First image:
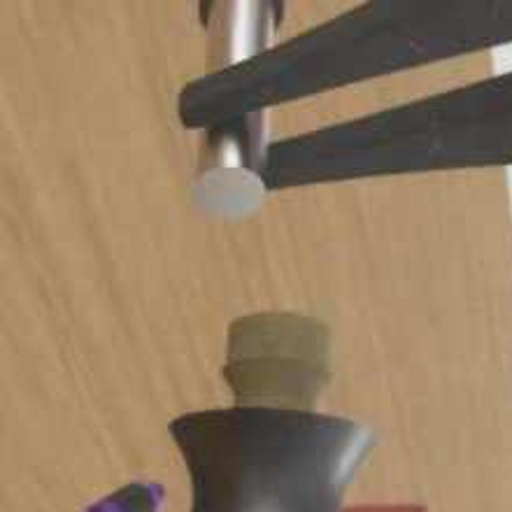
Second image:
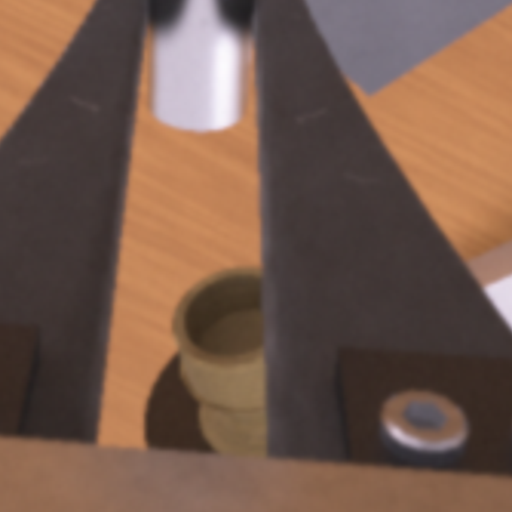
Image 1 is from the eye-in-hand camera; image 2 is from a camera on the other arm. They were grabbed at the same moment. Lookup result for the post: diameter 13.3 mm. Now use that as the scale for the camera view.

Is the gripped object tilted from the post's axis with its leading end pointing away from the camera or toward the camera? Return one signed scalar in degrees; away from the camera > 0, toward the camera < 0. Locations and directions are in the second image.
-7
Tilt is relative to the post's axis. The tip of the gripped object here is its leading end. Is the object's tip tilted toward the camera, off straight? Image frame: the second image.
Yes.
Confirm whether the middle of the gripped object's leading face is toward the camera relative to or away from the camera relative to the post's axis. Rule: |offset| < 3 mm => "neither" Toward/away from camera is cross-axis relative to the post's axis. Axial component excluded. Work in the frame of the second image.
toward
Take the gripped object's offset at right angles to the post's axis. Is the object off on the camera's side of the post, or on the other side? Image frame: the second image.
the camera's side
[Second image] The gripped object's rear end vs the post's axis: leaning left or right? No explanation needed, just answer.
right
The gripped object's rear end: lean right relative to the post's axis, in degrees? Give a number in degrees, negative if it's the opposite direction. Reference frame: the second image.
16
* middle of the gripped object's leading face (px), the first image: (279, 329)
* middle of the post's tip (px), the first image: (229, 193)
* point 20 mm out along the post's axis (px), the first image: (223, 279)
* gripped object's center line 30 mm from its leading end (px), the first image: (266, 496)
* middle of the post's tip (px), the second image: (197, 102)
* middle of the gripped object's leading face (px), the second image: (235, 314)
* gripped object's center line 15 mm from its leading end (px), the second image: (259, 386)
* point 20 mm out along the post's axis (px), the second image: (191, 225)
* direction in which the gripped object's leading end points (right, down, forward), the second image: [-0.30, -0.80, -0.52]
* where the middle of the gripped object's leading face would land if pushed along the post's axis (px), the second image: (246, 142)
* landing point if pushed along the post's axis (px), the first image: (284, 207)
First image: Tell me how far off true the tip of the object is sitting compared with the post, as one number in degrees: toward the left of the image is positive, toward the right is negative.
-2°
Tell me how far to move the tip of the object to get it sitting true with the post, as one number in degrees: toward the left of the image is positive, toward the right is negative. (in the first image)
2°
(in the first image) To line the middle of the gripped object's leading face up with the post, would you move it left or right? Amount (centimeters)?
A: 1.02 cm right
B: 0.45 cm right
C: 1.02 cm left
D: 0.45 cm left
C
